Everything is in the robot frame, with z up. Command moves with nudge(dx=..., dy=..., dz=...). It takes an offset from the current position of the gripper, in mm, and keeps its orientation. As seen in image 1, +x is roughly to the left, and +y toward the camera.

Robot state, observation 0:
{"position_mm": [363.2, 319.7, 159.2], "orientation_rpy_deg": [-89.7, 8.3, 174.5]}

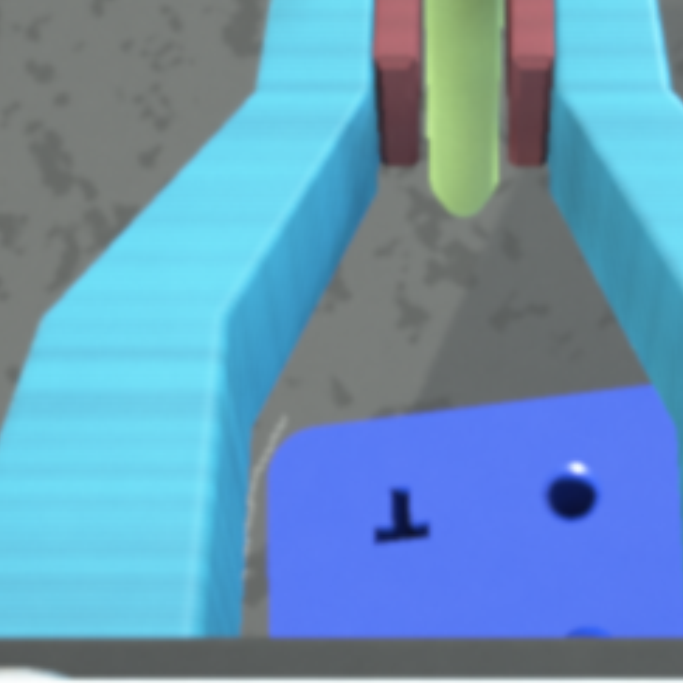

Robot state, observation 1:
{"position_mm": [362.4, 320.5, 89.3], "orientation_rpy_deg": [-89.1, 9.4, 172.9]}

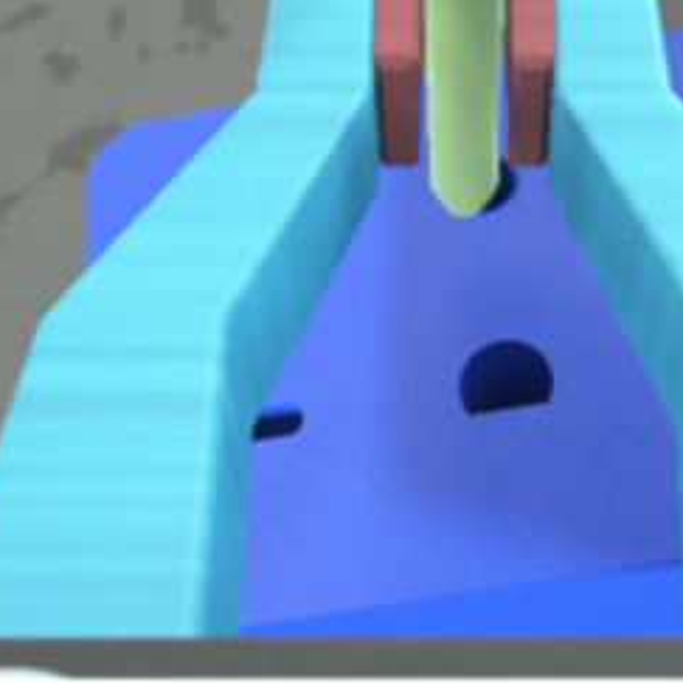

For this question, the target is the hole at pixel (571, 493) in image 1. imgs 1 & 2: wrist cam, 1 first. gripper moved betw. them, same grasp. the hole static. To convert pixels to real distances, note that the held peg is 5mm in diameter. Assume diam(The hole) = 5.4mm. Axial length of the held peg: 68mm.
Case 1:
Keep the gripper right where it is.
nudge(dx=0.0, dy=0.0, dz=0.0)
